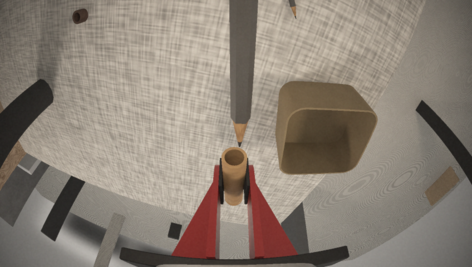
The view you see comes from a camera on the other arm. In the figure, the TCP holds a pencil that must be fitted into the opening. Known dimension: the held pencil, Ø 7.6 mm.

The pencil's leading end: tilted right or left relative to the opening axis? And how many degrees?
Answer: right, 0.6°

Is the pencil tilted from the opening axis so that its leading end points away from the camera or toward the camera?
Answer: toward

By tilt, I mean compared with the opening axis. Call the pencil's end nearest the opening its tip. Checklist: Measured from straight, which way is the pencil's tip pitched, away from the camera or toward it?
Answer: The tip is pitched 1.6° toward the camera.

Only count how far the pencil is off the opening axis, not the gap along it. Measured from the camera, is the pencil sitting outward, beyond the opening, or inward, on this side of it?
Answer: Outward
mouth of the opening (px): (234, 157)
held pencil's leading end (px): (239, 146)
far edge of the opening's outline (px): (234, 149)
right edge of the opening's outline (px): (244, 157)
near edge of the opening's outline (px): (233, 165)
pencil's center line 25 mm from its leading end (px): (241, 102)
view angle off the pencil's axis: 39.1°
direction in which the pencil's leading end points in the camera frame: [-0.01, 0.68, 0.73]
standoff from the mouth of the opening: 3.7 mm
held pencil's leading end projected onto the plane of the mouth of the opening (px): (239, 151)
